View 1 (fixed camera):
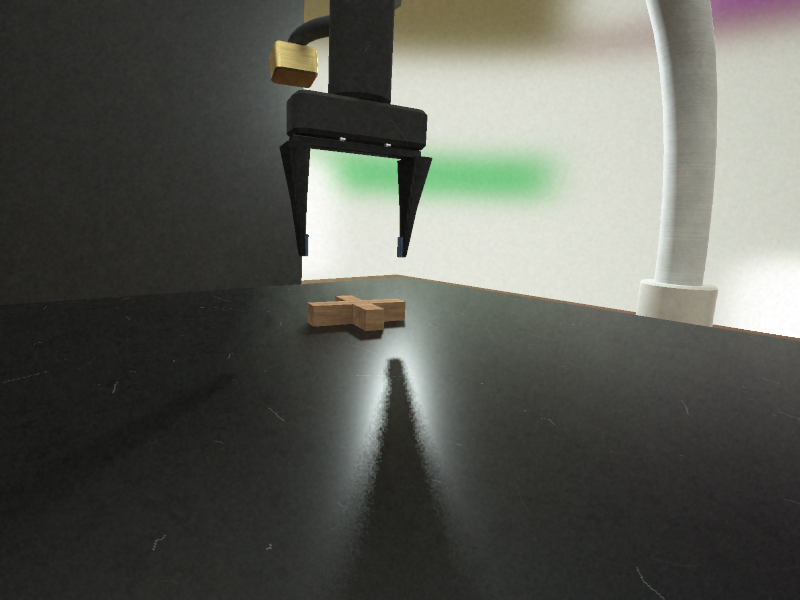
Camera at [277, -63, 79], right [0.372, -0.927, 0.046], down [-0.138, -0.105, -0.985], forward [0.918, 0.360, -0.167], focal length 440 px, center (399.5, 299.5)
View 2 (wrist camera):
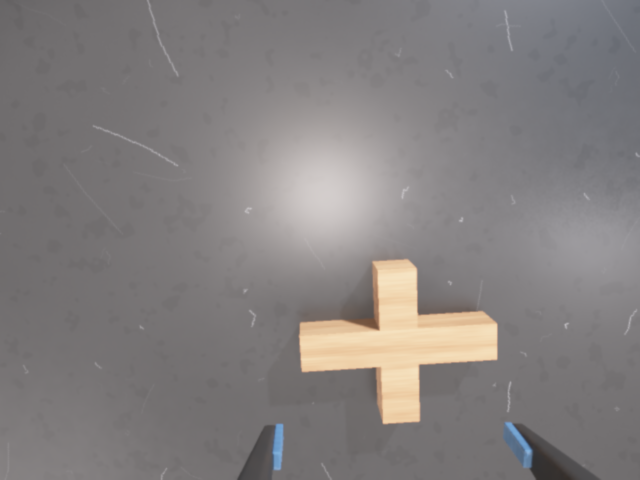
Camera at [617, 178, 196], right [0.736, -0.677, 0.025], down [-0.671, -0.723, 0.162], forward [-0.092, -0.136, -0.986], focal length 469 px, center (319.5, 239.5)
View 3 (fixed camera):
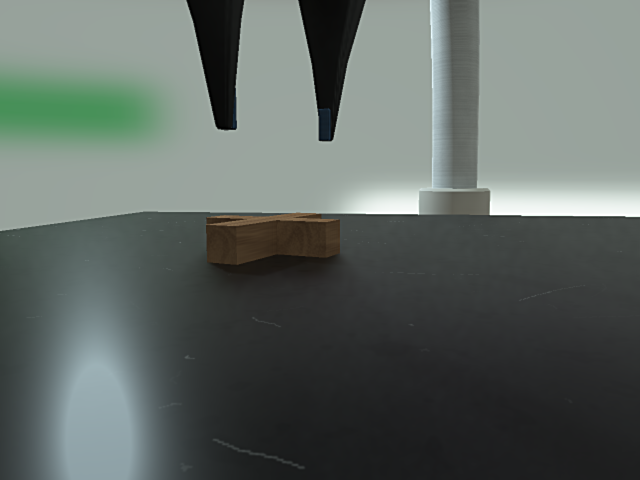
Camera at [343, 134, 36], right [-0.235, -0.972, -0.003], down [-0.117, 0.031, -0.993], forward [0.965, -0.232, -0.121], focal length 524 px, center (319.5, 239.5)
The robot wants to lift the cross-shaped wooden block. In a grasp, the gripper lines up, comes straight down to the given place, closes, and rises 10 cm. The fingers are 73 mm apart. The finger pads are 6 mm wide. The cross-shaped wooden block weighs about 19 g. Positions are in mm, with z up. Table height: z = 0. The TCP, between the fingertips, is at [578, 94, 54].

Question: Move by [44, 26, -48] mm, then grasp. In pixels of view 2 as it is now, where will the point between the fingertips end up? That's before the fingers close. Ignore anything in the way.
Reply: [410, 257]

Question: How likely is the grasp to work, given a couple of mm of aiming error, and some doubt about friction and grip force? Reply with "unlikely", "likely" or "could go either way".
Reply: could go either way
